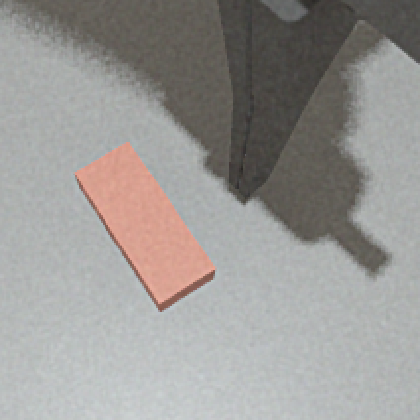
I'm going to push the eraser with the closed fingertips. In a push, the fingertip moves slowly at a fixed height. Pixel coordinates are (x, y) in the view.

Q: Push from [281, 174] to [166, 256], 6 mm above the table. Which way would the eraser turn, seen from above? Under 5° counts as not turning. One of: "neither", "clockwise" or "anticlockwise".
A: clockwise

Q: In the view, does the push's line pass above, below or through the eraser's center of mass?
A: Below it

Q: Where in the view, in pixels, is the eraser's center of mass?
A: [144, 226]

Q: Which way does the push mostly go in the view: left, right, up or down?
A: left
